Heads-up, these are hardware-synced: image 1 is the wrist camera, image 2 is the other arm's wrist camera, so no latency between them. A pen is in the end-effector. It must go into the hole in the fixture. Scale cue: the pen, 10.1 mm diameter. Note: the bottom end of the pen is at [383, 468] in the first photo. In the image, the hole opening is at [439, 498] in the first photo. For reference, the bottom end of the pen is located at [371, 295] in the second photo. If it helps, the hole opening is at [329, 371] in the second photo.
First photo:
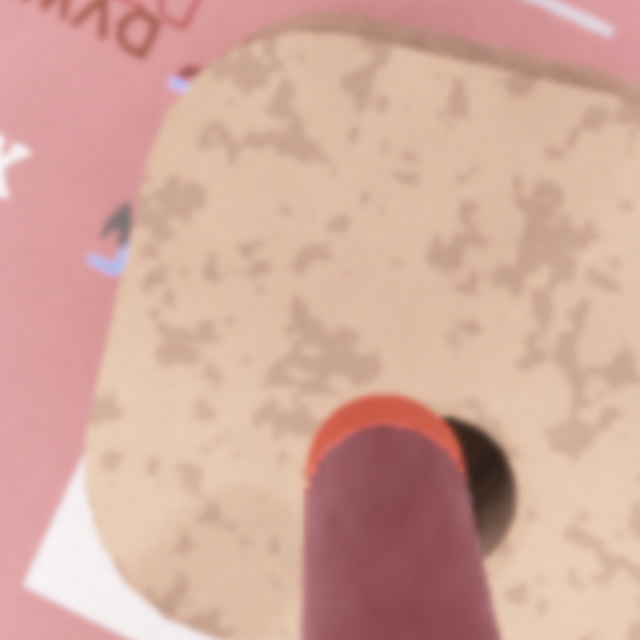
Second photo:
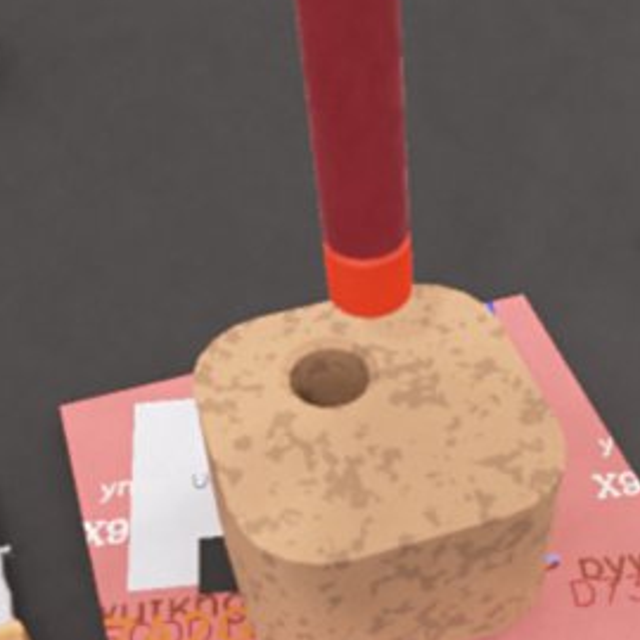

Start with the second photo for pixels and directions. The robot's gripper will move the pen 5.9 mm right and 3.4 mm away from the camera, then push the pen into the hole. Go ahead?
Not yet. That move goes the wrong way. Tilt the pen's rear end 2.5° right, pivoting on its leading end. Shift the pen 5.9 mm left and 3.4 mm away from the camera. Then slide it straight in.
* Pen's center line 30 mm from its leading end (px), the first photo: [396, 601]
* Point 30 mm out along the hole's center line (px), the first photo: [437, 621]
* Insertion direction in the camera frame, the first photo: [0.06, 0.06, 1.00]
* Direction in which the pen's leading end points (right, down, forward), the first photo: [0.02, 0.06, 1.00]
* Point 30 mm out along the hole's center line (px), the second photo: [317, 190]
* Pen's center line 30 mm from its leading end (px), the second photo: [353, 80]
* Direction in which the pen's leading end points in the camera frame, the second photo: [0.05, 0.63, 0.78]
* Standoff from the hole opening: 16.6 mm
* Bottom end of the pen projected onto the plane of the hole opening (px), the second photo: [373, 388]
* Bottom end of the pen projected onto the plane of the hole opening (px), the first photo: [389, 414]
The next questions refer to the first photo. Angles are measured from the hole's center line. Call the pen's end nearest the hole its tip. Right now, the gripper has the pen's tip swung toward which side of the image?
Left
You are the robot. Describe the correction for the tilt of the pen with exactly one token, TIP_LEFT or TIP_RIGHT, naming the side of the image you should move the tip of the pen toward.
TIP_RIGHT
